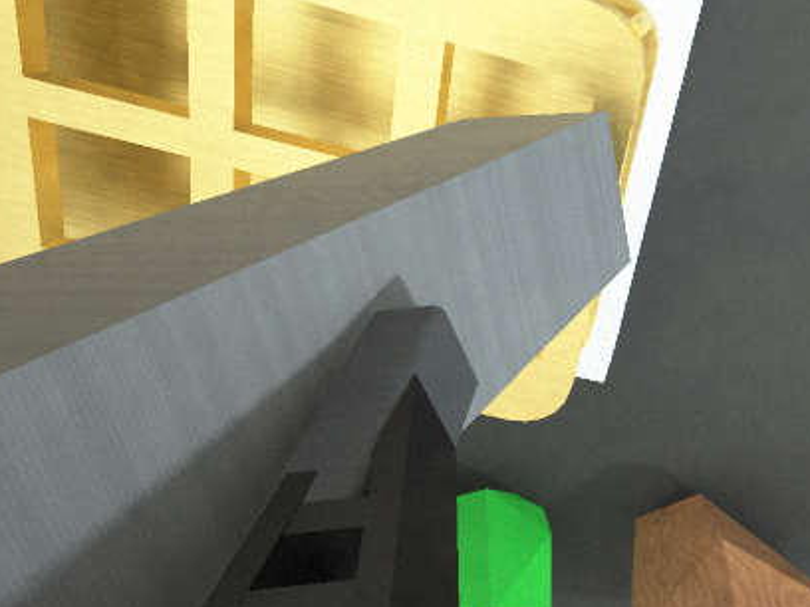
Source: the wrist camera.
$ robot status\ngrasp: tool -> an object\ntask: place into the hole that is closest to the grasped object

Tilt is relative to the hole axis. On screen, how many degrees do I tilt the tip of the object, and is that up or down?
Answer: 4.0°, up

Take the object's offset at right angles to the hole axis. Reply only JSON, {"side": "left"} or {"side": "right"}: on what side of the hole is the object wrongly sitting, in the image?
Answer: {"side": "right"}

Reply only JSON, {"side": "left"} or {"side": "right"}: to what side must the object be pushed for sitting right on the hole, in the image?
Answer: {"side": "left"}

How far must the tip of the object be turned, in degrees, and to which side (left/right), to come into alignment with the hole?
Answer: 12.6 degrees, left

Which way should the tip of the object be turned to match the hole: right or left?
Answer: Left

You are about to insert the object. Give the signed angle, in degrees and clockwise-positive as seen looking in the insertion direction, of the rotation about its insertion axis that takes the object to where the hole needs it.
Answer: +22.1°

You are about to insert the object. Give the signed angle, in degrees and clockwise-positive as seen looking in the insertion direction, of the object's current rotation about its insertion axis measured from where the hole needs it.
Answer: -22.1°

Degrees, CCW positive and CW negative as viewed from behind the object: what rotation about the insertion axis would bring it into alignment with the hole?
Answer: -22.1°

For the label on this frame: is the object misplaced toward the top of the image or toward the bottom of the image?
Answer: Bottom
